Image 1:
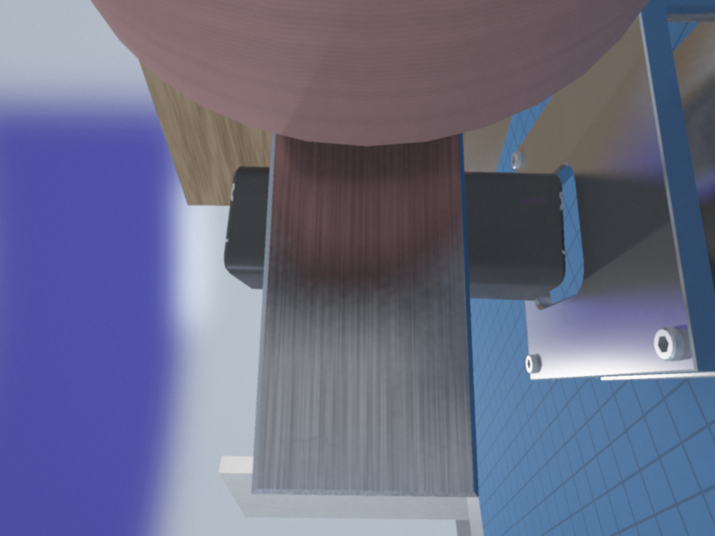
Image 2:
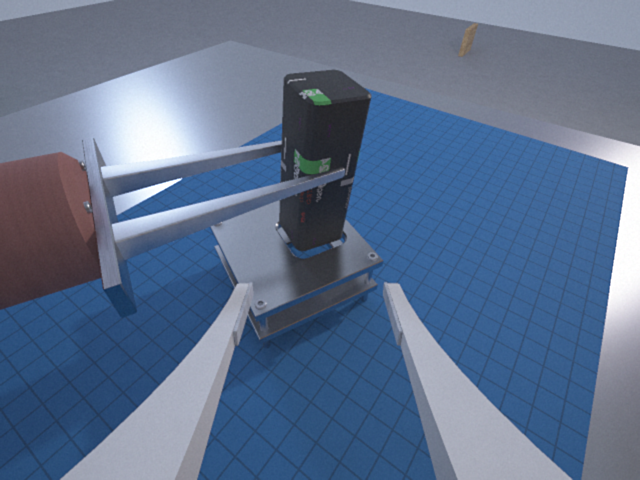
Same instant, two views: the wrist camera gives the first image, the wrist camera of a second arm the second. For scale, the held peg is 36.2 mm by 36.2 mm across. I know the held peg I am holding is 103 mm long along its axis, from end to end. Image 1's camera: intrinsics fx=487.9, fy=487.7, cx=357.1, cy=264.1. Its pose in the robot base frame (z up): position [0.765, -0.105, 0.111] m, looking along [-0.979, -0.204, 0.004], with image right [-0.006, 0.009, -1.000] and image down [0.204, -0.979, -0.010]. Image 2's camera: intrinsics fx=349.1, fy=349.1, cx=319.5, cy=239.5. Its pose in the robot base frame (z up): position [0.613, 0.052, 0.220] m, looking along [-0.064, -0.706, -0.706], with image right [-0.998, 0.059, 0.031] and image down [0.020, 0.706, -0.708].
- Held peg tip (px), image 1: x=546, y=241
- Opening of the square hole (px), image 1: x=551, y=240
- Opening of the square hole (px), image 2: x=310, y=231
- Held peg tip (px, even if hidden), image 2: x=310, y=229
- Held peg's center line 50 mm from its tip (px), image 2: x=317, y=171
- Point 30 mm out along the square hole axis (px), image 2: x=311, y=198
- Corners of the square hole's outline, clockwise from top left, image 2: x=273, y=223, x=321, y=207, x=349, y=240, x=298, y=260
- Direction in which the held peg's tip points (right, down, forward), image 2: [-0.11, 0.70, 0.71]
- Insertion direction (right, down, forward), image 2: [-0.03, 0.71, 0.71]
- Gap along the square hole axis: 1.8 mm
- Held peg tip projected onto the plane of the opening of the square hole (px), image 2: x=309, y=231
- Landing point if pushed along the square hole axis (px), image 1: x=551, y=241
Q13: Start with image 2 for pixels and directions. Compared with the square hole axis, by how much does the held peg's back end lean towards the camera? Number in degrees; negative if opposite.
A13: 1
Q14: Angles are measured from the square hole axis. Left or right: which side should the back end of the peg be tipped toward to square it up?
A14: Left
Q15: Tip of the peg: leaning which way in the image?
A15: Left
